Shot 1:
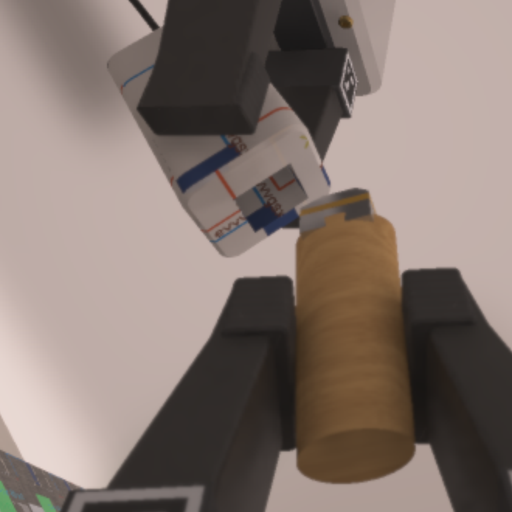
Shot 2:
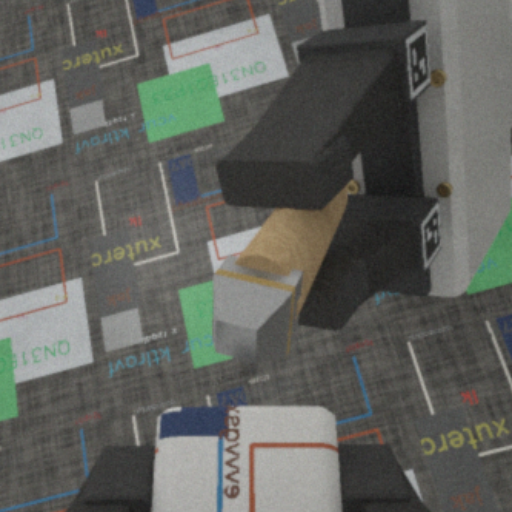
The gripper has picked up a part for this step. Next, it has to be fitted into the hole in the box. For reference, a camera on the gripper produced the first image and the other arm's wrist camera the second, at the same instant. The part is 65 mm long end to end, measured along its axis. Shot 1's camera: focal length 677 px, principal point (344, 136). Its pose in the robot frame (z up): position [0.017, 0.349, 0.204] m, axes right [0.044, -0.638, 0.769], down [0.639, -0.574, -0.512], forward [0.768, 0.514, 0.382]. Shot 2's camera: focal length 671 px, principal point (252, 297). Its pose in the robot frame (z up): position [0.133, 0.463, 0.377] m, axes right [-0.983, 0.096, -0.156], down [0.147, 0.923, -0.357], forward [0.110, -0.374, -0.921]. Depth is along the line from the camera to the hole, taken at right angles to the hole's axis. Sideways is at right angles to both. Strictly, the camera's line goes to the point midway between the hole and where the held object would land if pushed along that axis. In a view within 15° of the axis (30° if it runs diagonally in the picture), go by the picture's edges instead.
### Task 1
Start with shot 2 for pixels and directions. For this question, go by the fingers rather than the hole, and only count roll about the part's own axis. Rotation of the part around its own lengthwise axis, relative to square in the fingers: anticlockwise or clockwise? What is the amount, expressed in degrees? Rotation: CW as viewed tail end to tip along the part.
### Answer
anticlockwise, 14.7 deg
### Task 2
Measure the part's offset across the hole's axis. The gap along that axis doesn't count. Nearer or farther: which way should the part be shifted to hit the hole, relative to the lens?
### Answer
Farther
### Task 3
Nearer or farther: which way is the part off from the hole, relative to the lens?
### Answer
Nearer
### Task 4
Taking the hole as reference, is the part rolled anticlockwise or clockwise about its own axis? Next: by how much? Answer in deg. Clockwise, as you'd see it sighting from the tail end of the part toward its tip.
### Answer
clockwise, 2.1 deg
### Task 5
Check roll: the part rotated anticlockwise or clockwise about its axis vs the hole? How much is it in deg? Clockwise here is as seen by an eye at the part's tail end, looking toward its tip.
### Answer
clockwise, 2.1 deg
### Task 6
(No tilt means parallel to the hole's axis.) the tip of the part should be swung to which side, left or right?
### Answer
right
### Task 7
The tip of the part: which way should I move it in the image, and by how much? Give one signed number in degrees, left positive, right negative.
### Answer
-20.3°
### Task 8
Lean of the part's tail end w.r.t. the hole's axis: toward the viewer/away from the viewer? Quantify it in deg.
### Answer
away, 24.5 deg
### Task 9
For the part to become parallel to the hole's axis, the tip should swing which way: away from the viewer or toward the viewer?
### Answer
away
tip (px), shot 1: (343, 204)
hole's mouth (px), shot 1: (272, 198)
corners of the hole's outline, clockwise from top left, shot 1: (232, 199), (290, 162), (308, 198), (255, 233)
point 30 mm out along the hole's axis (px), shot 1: (332, 288)
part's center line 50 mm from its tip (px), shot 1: (351, 378)
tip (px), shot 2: (235, 341)
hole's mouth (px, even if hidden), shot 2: (234, 432)
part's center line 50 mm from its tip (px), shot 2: (306, 221)
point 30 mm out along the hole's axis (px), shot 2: (235, 300)
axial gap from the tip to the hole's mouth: 13.4 mm
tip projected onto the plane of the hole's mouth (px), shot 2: (235, 408)
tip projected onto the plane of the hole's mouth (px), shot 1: (316, 169)
